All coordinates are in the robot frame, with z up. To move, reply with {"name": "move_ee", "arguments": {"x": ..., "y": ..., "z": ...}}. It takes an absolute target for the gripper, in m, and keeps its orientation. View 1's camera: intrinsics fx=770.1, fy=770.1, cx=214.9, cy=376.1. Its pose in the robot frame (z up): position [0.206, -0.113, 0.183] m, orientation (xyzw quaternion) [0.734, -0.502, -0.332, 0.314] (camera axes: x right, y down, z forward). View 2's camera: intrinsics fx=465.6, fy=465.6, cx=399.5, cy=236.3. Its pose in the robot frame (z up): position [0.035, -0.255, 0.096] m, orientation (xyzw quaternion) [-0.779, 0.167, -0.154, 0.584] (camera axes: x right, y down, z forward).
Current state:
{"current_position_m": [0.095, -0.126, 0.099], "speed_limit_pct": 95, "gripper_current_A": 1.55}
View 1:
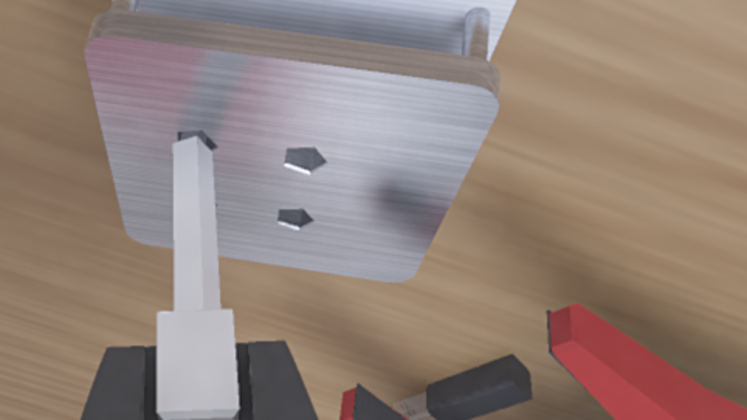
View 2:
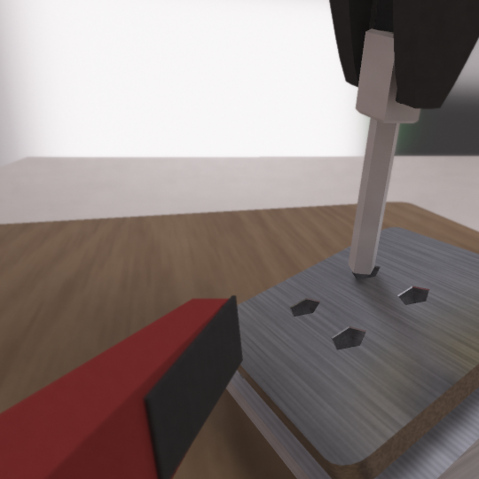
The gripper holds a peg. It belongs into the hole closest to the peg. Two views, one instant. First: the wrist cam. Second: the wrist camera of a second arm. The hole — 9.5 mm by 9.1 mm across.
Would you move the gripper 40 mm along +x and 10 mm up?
{"name": "move_ee", "arguments": {"x": 0.135, "y": -0.126, "z": 0.109}}
